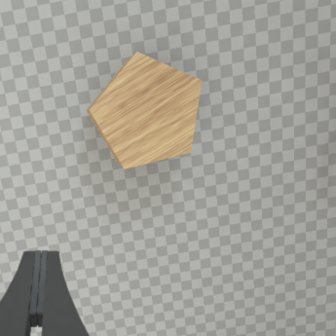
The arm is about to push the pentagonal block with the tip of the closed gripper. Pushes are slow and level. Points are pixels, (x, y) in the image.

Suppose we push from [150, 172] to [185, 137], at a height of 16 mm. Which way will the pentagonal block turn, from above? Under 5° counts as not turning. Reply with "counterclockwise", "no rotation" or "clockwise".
counterclockwise
